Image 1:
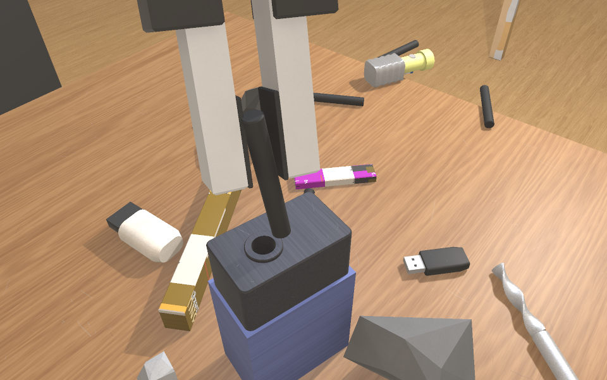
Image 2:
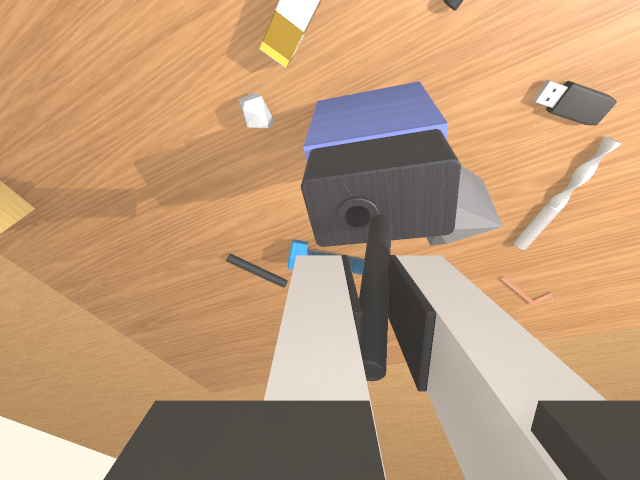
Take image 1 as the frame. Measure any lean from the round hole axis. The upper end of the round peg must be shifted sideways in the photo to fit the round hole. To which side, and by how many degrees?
Right, 7°
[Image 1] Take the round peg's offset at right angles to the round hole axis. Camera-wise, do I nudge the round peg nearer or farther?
nearer
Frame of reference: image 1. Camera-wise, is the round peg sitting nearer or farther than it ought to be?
farther
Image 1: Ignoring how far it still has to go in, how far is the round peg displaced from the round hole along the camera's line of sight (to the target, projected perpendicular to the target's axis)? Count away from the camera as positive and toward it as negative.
+3.2 mm
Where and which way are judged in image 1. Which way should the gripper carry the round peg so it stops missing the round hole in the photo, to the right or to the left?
It should carry it to the left.
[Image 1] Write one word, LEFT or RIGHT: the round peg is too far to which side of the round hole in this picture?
RIGHT
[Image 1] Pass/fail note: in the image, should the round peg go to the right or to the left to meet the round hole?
To the left
